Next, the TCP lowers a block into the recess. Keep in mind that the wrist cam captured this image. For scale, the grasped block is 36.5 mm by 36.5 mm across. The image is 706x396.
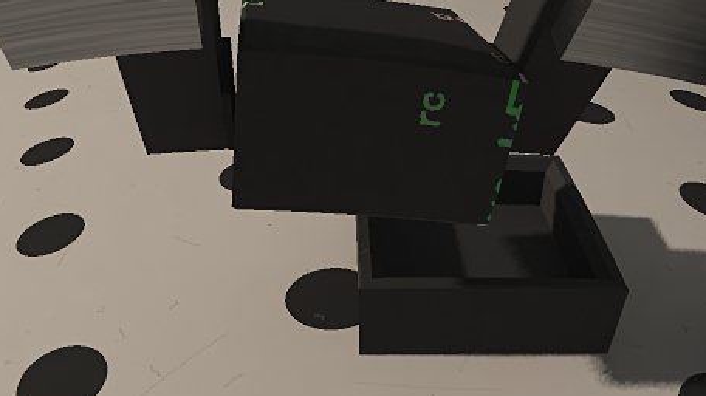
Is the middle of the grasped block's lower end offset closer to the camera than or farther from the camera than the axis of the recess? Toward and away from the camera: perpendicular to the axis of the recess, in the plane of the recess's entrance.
closer
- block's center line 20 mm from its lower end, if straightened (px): (341, 44)
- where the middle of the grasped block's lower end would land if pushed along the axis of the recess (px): (352, 238)
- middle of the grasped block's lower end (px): (348, 160)
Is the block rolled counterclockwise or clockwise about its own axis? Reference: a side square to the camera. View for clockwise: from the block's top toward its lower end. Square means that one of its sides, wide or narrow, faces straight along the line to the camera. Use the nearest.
counterclockwise
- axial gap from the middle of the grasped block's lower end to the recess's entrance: 16 mm
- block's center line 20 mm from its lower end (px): (364, 43)
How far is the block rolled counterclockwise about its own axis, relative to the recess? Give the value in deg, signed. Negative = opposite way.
6
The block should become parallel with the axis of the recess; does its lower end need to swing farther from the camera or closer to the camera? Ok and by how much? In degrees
farther, 4°
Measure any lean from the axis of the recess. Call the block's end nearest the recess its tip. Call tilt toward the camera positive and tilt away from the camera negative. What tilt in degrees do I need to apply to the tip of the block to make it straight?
-4°
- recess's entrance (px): (477, 208)
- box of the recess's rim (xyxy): [373, 161, 599, 271]
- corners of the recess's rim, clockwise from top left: (373, 161), (546, 163), (599, 271), (383, 270)
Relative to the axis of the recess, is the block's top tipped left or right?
right
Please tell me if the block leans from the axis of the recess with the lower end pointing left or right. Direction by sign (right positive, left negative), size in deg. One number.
-10
